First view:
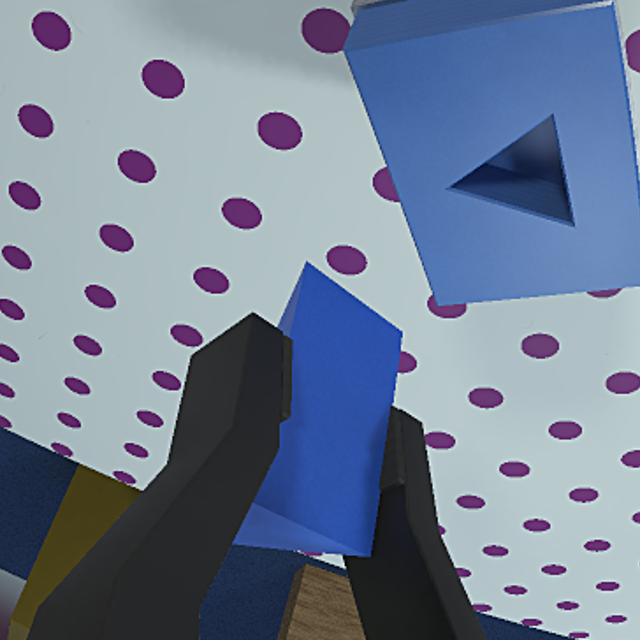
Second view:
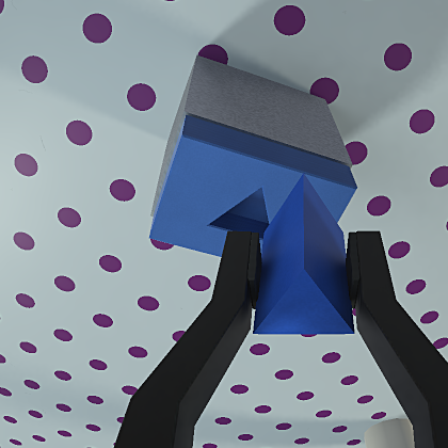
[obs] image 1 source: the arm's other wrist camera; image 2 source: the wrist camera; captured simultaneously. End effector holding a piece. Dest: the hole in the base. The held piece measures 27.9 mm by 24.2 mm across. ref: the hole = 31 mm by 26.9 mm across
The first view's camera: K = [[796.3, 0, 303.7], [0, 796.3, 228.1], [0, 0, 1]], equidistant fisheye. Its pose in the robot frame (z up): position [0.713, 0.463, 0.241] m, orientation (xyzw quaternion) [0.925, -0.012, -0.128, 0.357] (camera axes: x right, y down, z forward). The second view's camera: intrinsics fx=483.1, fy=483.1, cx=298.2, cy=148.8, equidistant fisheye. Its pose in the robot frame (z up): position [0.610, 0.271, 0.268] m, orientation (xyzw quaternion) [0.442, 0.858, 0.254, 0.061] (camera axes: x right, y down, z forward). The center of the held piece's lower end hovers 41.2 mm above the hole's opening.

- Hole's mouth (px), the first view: [524, 178]
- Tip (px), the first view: [327, 310]
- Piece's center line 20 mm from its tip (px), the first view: [310, 397]
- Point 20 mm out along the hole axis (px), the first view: [522, 237]
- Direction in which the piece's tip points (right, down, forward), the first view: [0.18, -0.76, 0.62]
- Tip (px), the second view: [303, 213]
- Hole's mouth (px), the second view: [247, 219]
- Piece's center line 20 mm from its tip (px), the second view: [303, 250]
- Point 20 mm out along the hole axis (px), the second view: [249, 248]
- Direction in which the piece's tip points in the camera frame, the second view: [0.01, -0.44, 0.90]
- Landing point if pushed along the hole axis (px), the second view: [290, 153]
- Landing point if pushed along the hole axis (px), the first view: [364, 182]
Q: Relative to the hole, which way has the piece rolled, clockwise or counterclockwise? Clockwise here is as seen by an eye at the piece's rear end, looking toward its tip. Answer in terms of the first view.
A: Counterclockwise
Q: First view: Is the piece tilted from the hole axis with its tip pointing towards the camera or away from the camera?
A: Towards
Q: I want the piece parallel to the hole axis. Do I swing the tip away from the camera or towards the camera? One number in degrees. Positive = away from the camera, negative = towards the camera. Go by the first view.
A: +7
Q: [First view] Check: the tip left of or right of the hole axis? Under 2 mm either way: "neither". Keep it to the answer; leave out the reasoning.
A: Left
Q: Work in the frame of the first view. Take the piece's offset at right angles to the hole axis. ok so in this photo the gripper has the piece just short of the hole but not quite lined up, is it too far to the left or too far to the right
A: too far to the left
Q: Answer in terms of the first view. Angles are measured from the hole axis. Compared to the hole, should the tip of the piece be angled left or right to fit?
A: Right.
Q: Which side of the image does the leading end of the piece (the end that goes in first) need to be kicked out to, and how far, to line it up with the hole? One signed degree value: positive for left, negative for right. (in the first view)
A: -3°
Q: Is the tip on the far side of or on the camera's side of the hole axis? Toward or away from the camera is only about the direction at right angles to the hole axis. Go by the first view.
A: Far side
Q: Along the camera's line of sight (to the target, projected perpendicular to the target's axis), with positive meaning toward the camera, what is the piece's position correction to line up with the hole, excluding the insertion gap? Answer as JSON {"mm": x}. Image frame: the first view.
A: {"mm": 8.7}
